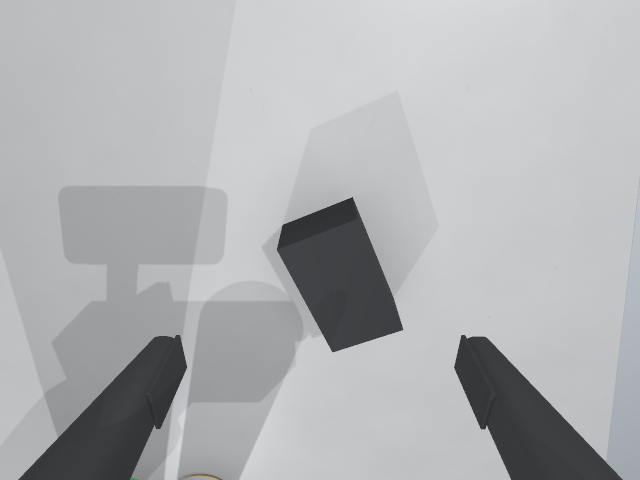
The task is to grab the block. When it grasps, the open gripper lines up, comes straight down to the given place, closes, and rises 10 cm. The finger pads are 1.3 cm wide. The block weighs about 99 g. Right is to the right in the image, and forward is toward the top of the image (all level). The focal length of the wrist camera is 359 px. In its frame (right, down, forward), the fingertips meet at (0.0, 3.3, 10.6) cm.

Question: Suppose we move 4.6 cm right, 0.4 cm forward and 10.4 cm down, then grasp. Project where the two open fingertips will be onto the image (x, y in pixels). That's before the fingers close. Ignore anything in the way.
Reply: (330, 208) and (477, 208)

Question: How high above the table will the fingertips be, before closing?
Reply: 1.2 cm

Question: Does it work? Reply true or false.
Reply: false

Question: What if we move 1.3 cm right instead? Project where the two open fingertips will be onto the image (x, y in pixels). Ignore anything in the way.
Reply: (227, 351) and (500, 351)

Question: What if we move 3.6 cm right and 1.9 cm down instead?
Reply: (306, 310) and (541, 310)
